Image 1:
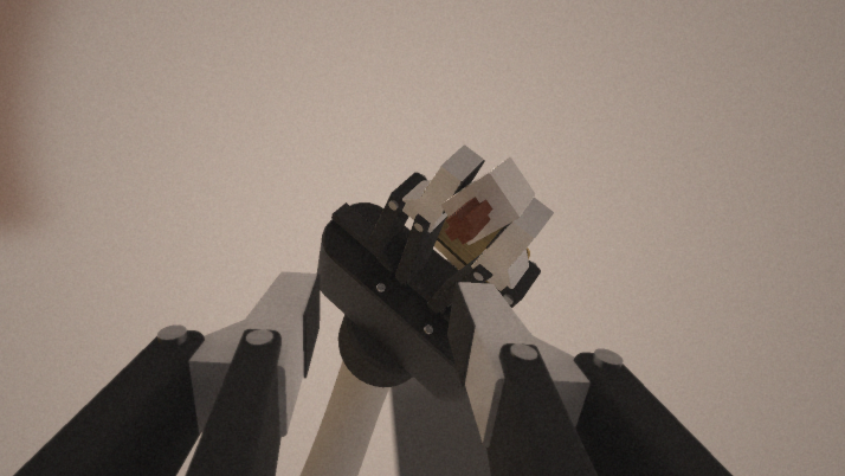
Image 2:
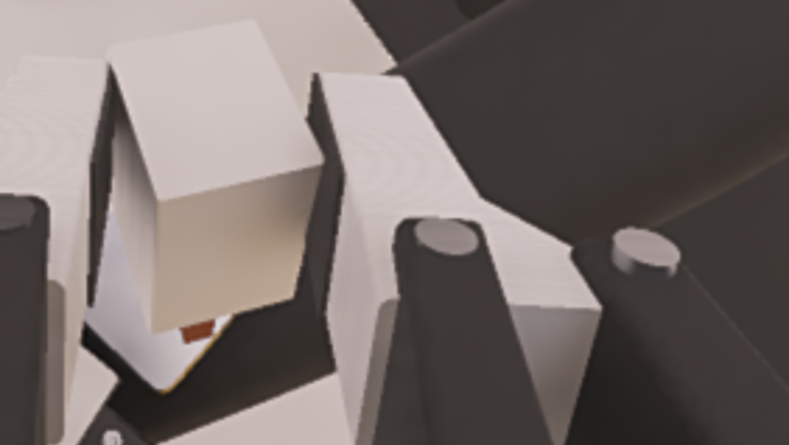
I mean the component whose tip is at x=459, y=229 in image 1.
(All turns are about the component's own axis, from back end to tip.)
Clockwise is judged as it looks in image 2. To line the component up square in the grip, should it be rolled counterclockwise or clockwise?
Clockwise
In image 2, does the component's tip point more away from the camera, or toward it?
Away
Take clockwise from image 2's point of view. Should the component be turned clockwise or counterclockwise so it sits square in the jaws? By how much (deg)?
Clockwise, 19°
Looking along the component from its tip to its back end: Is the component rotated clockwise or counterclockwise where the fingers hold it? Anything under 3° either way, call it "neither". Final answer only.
Clockwise
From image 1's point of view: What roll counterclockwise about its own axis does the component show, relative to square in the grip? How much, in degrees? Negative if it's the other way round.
-19
